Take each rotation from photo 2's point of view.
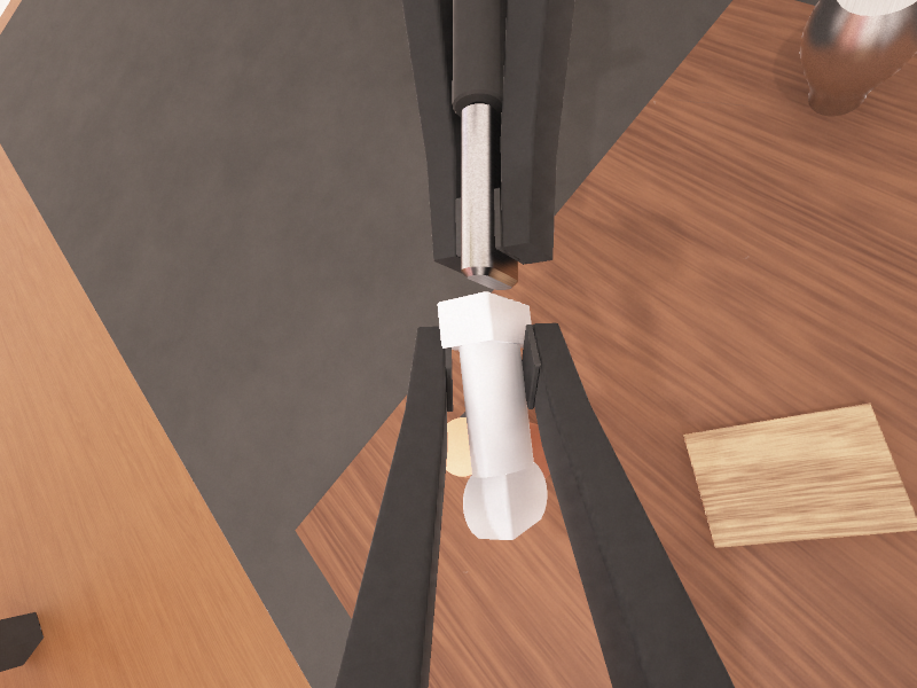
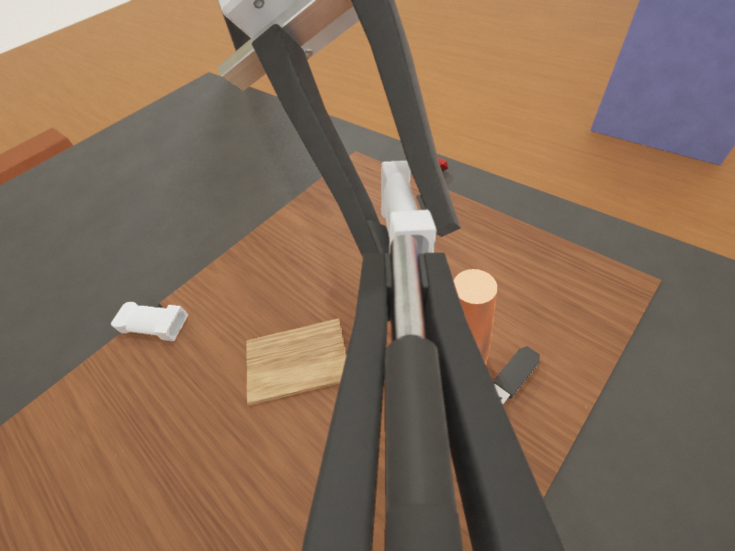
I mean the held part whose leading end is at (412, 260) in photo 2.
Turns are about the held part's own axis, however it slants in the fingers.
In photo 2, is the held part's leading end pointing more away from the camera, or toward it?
Toward
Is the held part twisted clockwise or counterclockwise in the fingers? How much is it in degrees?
31° clockwise
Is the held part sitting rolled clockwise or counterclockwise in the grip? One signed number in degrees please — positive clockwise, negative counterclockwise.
31
